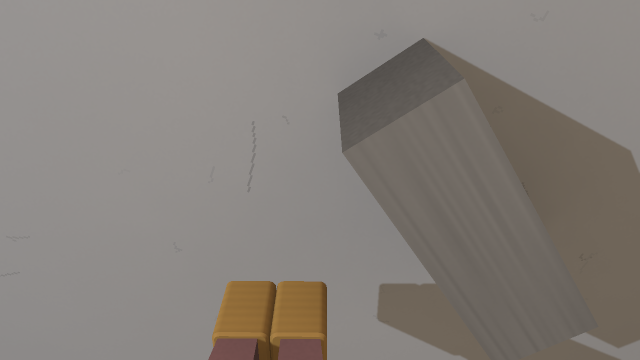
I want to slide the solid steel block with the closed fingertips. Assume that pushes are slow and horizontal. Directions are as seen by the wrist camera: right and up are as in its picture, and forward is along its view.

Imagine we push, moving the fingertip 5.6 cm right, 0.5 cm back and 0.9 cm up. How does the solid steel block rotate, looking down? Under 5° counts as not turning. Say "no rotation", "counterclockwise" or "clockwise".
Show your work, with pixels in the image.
The push goes from [278, 304] to [548, 268].
In the image, it goes mostly right.
The center of mass is at [460, 203]. Projected to the push's height, it's at [470, 222].
The push's line passes below the center of mass.
Pushing right, below the center of mass, turns it counterclockwise.
Answer: counterclockwise
